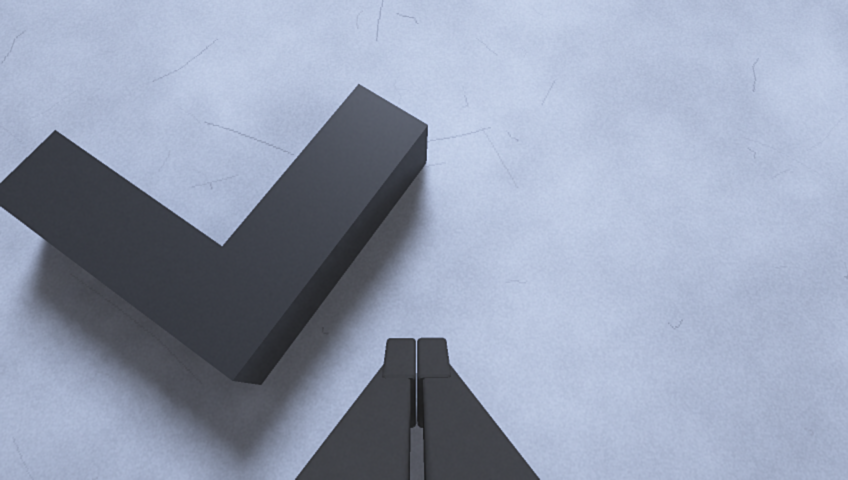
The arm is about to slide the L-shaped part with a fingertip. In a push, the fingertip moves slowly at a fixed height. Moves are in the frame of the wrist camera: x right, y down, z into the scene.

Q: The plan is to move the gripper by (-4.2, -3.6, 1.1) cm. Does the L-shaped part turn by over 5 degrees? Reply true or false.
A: true
